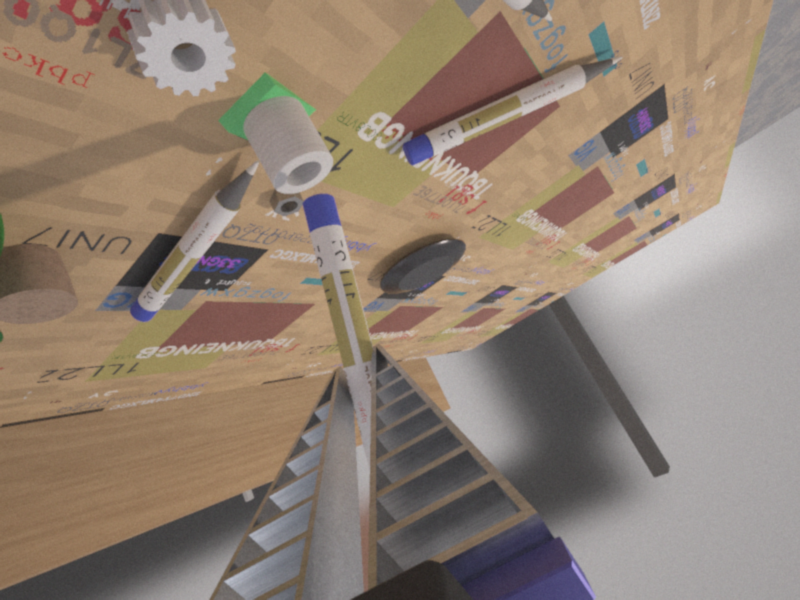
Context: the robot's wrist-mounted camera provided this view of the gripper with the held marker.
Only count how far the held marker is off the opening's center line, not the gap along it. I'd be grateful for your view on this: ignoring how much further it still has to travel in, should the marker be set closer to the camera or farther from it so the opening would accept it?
farther
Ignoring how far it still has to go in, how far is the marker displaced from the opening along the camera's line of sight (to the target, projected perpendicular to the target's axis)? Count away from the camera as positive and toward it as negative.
-4.0 mm
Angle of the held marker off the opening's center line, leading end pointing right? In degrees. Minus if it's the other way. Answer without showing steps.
15
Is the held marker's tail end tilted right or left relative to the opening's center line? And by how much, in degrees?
15° left
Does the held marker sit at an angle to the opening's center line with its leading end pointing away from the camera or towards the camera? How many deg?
4° towards
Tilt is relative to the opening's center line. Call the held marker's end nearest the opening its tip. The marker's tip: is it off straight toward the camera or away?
Toward, by 4°.
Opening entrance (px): (304, 174)
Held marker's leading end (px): (317, 199)
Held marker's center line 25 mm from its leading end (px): (331, 252)
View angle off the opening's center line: 62°
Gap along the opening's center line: 15.6 mm
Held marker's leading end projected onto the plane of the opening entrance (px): (301, 170)
